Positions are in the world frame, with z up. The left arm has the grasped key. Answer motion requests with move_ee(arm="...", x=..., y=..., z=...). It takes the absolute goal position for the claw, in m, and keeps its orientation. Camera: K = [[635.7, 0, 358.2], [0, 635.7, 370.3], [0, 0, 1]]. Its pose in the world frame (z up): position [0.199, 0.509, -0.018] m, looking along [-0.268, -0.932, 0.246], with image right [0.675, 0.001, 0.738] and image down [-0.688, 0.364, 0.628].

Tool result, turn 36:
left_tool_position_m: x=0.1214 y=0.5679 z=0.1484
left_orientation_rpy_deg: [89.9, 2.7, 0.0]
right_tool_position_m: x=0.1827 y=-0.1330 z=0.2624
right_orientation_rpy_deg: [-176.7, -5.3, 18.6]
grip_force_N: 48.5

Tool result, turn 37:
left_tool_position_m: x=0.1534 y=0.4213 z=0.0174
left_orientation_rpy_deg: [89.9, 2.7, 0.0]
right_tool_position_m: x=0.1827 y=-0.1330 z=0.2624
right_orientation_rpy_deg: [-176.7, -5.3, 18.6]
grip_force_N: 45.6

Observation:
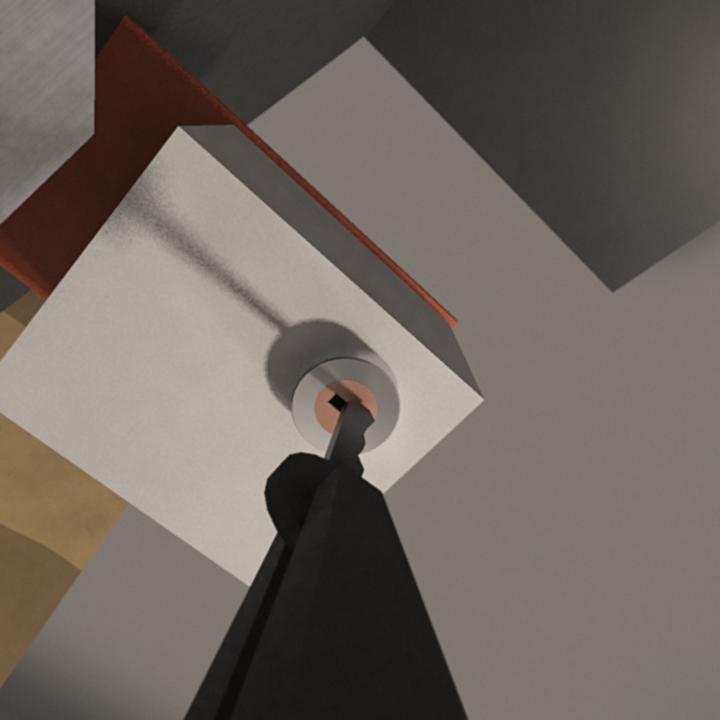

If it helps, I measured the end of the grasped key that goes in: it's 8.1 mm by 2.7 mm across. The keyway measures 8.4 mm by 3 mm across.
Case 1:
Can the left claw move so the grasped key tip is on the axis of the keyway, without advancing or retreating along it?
move_ee(arm="left", x=0.1508, y=0.4213, z=0.0150)
